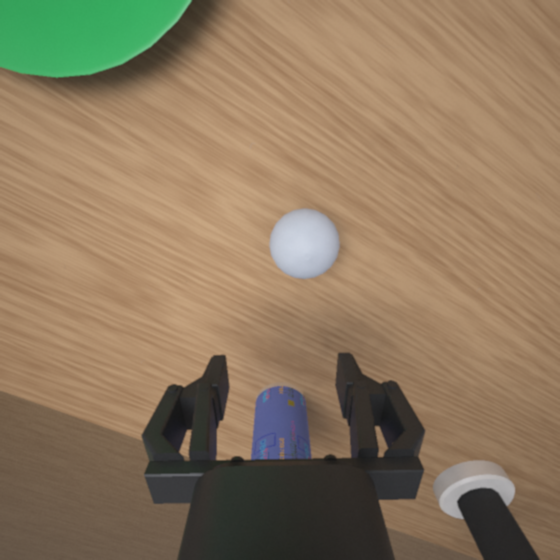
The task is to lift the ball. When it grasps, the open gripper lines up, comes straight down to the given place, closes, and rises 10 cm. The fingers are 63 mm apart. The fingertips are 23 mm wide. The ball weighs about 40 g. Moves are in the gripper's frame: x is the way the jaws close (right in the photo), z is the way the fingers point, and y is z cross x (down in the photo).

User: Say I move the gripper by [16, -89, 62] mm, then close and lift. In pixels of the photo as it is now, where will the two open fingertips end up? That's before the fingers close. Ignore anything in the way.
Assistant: [254, 195] and [352, 193]

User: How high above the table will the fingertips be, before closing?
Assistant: 36 mm

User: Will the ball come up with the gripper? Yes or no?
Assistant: No
